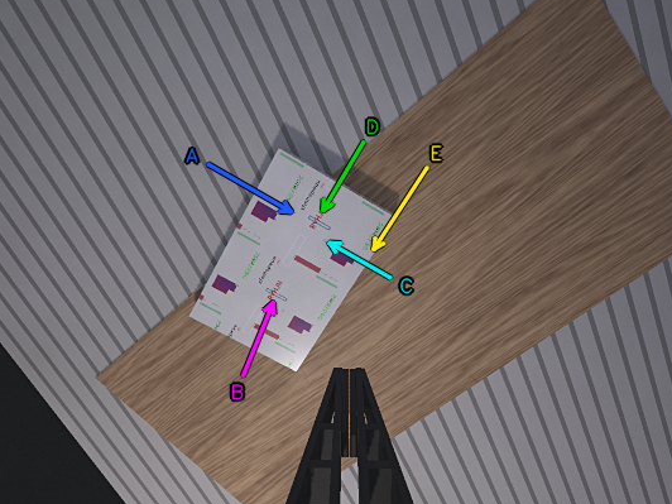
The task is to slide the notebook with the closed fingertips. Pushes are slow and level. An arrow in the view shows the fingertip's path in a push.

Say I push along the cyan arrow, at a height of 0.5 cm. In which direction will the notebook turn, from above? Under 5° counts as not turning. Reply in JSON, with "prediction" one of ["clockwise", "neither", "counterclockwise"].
{"prediction": "counterclockwise"}
